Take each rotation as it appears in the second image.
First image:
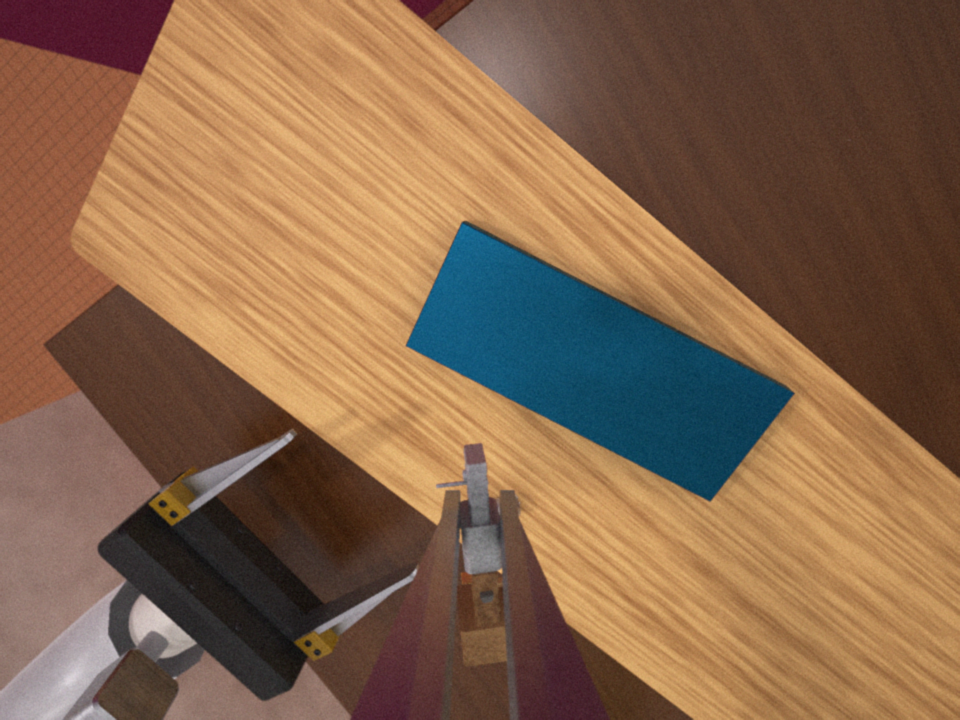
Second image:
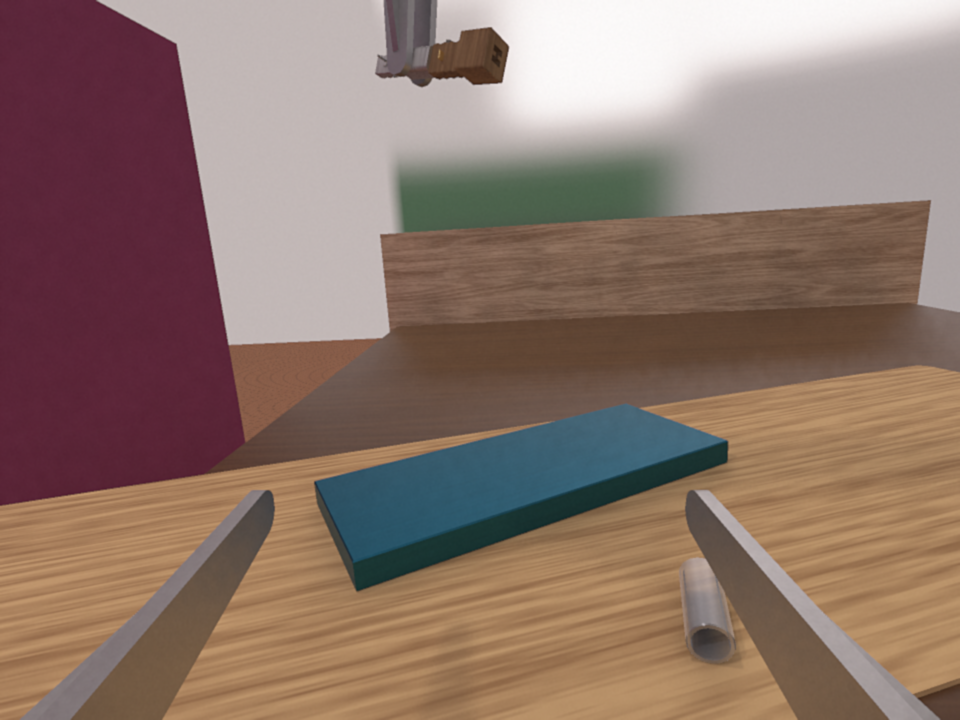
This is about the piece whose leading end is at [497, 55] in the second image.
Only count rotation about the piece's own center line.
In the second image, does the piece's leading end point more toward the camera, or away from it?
Toward
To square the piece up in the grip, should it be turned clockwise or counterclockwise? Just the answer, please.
Counterclockwise
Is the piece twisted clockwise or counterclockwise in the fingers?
Clockwise
